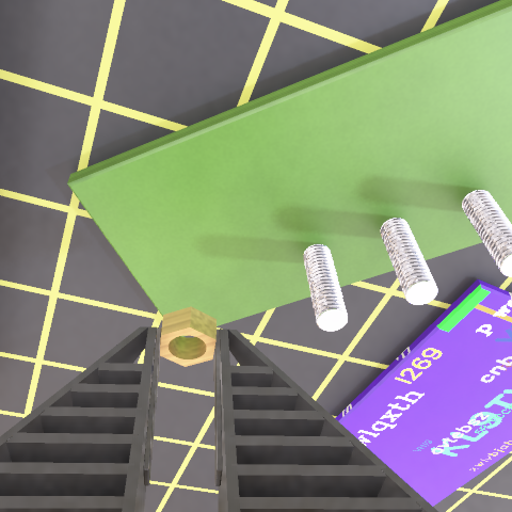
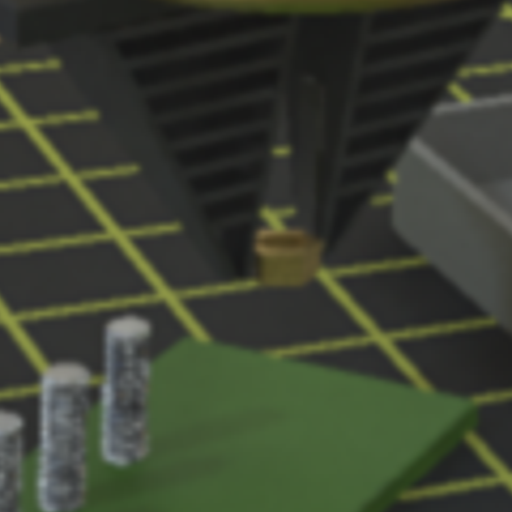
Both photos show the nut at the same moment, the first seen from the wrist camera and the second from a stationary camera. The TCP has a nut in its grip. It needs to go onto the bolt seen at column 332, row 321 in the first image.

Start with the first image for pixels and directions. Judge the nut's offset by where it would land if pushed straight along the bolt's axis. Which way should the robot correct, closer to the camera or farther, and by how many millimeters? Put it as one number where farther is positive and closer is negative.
+2.8 mm
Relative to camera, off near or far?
Near
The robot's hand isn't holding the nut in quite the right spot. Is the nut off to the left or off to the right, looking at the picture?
It's off to the left.
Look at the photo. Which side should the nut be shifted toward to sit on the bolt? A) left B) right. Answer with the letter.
B
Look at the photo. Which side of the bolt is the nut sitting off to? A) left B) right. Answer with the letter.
A
